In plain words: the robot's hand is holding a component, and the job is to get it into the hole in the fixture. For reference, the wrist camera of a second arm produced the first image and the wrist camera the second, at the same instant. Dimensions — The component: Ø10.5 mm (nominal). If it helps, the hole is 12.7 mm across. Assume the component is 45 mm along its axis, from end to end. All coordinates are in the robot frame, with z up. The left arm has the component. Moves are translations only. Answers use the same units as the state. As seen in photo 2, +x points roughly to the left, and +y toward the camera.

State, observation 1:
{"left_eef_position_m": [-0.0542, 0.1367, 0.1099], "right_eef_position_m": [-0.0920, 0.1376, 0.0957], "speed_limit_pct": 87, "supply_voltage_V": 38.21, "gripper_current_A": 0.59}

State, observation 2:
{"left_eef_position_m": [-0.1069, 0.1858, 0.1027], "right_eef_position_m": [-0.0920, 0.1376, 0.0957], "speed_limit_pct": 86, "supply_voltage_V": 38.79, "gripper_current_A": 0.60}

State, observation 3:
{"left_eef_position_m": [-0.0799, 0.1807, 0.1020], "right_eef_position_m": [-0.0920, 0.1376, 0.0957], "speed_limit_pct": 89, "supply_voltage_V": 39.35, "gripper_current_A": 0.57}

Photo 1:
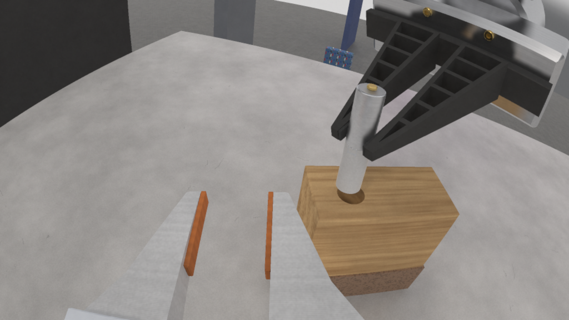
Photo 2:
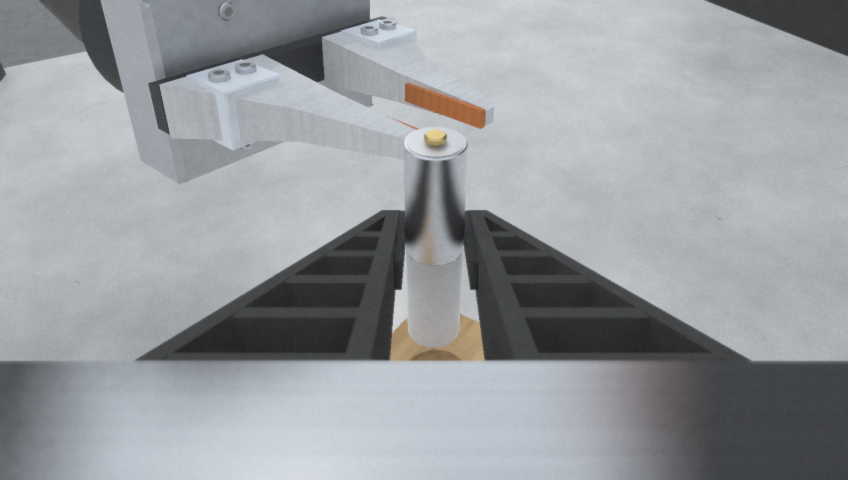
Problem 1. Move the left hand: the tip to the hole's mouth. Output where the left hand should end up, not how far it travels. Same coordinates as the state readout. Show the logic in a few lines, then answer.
Now at [-0.0799, 0.1807, 0.1020]
Move by [0.0007, 0.0049, -0.0077]
x: -0.0799 + 0.0007 = -0.0792
y: 0.1807 + 0.0049 = 0.1856
z: 0.1020 - 0.0077 = 0.0943
=> [-0.0792, 0.1856, 0.0943]
